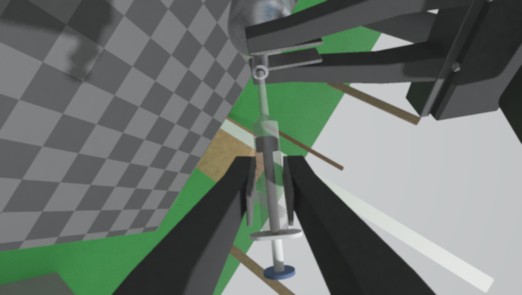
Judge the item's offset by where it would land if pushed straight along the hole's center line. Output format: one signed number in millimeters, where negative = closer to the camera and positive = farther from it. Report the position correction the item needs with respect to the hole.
1

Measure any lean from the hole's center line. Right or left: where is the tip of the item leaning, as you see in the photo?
left

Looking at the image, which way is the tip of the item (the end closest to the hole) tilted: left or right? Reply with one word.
left

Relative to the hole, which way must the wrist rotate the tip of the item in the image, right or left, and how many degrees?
Right, 5 degrees

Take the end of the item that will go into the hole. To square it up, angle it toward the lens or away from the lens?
Away from the lens
